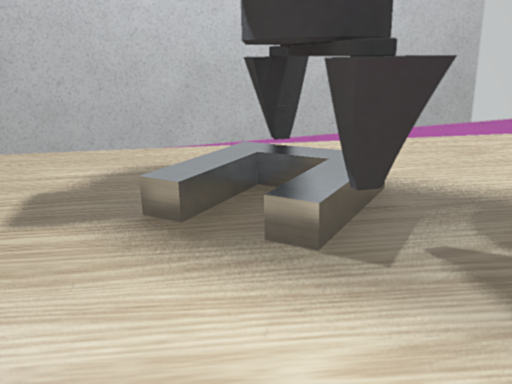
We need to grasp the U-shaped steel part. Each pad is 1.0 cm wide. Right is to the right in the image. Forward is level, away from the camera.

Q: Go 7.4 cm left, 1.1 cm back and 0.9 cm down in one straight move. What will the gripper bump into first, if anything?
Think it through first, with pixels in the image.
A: Path of the gripper's tip: (313, 157) to (165, 183)
Height above the table: 2.0 cm to 1.1 cm
After 1.0 cm, a finger hits the U-shaped steel part at (325, 191).
Answer: The U-shaped steel part
